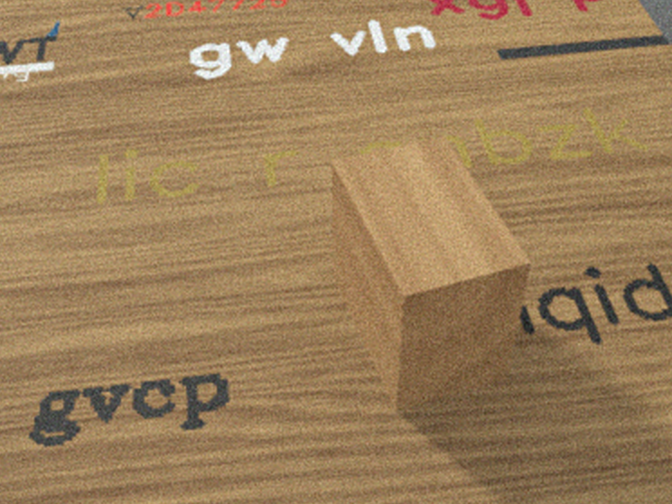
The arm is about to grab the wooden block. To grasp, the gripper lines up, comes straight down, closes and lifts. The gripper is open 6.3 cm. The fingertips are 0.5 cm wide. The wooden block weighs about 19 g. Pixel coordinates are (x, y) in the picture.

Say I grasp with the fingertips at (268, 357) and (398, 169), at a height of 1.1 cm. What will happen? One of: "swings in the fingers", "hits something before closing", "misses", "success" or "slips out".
slips out
